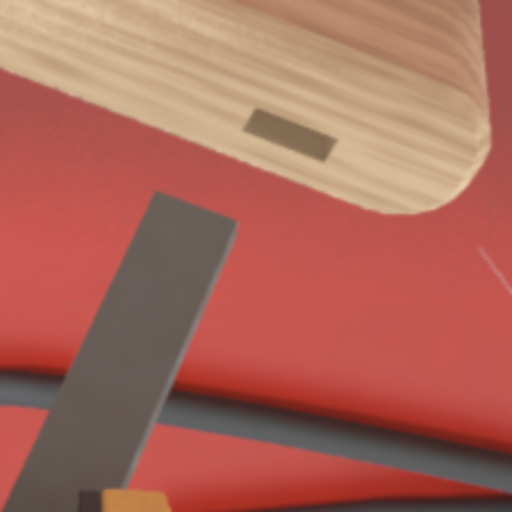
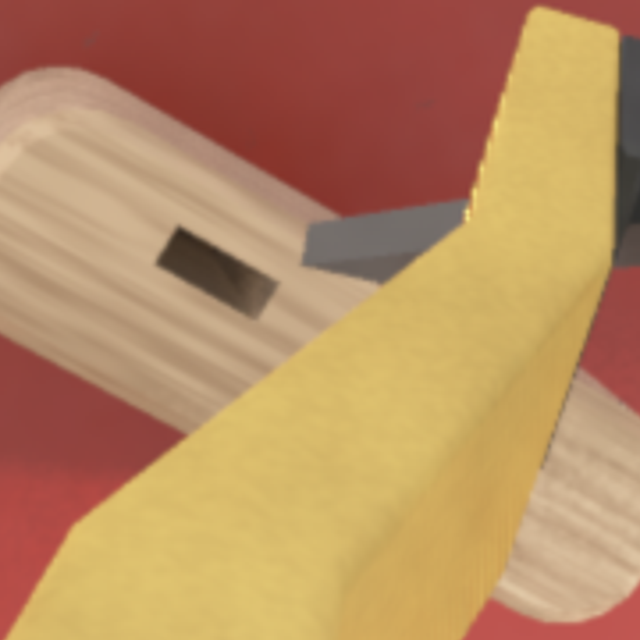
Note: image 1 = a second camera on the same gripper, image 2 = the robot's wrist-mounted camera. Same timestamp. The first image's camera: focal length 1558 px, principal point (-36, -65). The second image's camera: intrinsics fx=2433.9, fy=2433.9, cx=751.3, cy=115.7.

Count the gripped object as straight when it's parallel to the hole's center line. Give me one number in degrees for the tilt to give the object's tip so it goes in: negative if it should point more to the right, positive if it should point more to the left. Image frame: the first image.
+15°

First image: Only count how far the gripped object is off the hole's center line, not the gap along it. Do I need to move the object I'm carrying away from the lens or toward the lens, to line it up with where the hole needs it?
I need to move it toward the lens.

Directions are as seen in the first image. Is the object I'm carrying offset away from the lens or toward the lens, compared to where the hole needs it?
It's offset away from the lens.

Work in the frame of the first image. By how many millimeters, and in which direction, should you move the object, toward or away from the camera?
4.7 mm toward the camera

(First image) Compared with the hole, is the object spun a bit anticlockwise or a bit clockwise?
anticlockwise

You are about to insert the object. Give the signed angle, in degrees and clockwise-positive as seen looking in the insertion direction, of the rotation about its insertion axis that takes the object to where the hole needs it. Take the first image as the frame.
+17°

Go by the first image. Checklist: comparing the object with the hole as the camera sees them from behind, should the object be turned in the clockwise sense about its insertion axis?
Yes

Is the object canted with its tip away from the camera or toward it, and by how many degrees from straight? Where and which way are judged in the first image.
Tip toward the camera, 16°

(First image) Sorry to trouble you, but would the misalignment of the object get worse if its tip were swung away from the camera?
No

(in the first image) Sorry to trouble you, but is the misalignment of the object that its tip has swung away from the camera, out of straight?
No

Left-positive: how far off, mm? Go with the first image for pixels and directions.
9.3 mm
